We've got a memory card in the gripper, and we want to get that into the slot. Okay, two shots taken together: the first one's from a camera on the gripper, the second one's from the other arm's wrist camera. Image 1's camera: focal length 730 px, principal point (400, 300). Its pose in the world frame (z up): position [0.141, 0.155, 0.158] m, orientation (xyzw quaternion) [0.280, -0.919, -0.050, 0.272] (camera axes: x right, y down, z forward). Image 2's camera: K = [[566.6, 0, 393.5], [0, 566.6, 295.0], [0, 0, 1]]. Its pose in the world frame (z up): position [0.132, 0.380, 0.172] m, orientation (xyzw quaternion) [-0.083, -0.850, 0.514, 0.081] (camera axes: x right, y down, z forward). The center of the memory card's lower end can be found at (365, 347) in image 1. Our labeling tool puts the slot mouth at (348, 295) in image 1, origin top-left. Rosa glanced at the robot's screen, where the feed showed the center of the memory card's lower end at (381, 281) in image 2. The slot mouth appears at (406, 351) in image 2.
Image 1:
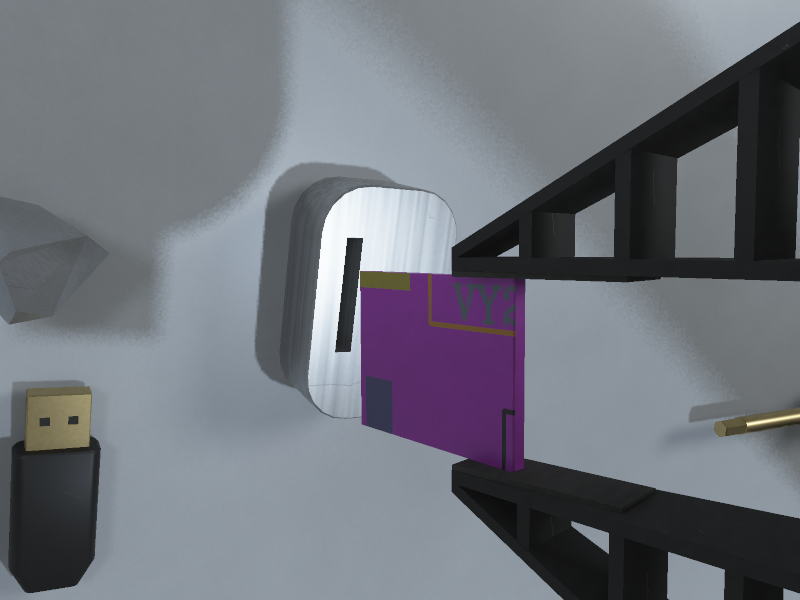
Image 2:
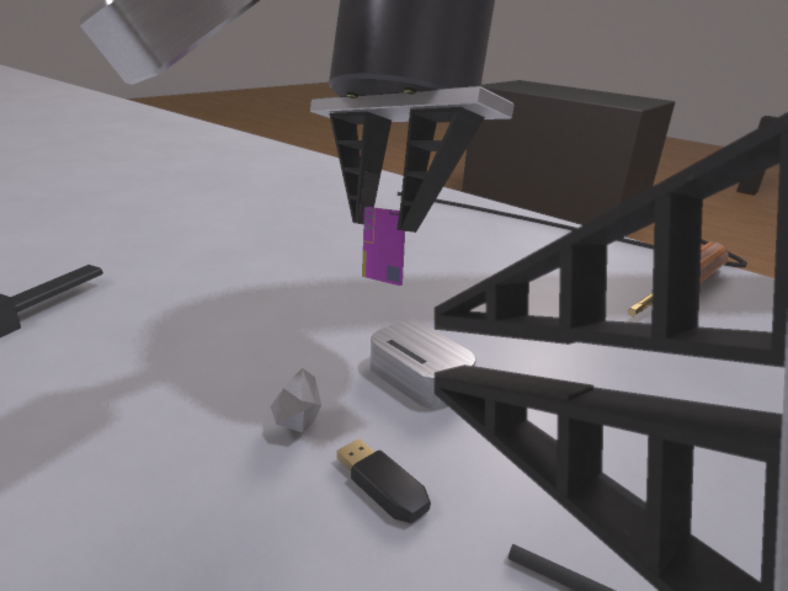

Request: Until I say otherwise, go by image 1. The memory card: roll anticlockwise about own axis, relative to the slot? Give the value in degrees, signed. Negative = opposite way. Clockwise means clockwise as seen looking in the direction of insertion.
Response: 2
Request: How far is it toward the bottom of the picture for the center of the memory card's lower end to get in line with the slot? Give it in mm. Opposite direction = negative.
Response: 5
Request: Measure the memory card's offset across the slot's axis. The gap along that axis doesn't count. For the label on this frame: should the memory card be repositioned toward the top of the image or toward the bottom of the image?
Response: Bottom
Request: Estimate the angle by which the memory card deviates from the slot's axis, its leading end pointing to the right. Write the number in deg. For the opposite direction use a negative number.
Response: -11
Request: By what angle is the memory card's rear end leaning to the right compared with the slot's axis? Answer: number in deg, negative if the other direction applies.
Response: 11
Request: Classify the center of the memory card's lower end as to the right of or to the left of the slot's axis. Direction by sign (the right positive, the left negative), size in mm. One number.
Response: -17
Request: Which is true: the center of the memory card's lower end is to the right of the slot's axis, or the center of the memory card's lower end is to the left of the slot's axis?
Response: left
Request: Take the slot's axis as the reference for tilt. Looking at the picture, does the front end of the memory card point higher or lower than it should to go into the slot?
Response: lower
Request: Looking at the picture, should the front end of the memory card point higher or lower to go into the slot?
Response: higher
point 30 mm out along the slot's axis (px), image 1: (416, 334)
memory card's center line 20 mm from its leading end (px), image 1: (452, 363)
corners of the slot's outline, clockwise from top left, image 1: (347, 237), (363, 238), (350, 351), (334, 352)
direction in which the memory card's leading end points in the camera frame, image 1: [-0.63, -0.06, 0.78]
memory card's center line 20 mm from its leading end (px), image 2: (383, 236)
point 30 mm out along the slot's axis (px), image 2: (410, 298)
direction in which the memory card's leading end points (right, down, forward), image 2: [-0.05, 0.97, 0.22]
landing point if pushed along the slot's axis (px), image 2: (377, 361)
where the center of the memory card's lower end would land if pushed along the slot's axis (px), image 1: (275, 285)
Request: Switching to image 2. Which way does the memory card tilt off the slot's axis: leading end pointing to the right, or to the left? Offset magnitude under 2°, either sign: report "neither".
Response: neither
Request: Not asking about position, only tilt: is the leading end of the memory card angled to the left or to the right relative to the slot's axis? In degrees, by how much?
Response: 1° right
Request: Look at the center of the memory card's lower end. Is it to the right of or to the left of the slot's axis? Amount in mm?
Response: 14 mm left
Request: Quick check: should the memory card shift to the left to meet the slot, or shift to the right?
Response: It should shift to the right.
